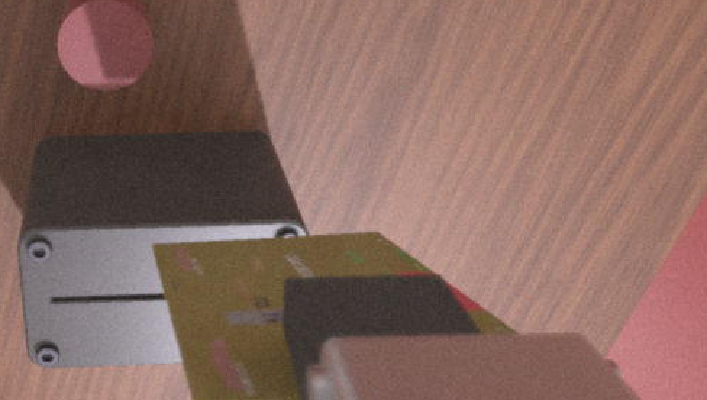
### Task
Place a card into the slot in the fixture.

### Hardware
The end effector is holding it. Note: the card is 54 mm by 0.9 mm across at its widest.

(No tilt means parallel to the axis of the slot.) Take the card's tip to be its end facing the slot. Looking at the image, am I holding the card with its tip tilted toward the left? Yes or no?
Yes

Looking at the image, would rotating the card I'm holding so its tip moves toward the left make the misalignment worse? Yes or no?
Yes

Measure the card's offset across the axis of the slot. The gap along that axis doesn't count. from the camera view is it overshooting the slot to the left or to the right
to the right

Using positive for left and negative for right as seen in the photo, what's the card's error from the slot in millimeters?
-27.3 mm

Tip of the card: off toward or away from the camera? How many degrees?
Away, 17°

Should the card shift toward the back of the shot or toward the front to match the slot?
Toward the back

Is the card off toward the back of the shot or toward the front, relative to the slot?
Toward the front
